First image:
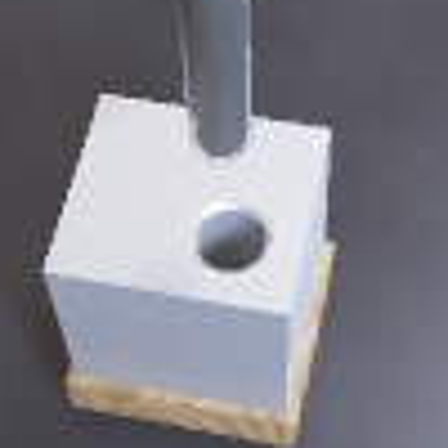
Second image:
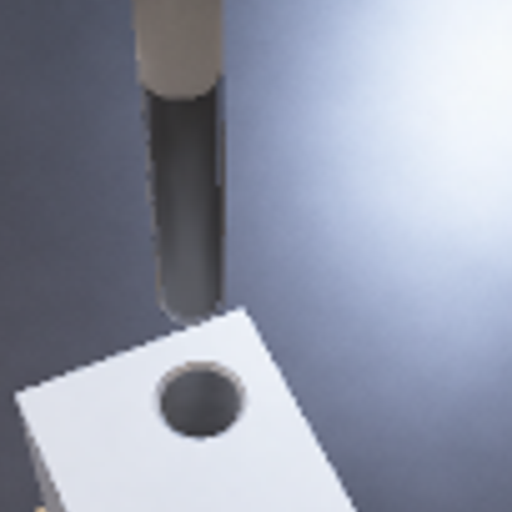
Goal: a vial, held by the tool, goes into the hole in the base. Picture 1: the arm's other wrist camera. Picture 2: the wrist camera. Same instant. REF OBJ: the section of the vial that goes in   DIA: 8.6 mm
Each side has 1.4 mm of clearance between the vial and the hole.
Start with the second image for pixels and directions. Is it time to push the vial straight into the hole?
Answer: Yes. It's lined up and straight, so push it straight in.
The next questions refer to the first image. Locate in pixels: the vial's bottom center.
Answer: (222, 141)
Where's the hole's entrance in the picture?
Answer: (230, 237)
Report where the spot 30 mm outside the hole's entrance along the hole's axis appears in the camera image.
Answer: (222, 119)
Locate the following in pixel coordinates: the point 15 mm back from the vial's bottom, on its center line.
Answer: (217, 72)
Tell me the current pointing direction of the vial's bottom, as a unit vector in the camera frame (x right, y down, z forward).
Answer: [0.06, 0.44, 0.89]
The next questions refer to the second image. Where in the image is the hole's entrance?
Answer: (200, 399)
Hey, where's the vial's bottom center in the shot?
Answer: (192, 300)
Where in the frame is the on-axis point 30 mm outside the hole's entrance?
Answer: (193, 267)
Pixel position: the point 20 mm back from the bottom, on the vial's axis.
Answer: (187, 194)
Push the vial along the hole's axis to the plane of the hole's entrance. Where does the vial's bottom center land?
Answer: (198, 403)
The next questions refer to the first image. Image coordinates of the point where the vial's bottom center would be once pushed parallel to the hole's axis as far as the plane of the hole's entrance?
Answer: (228, 233)
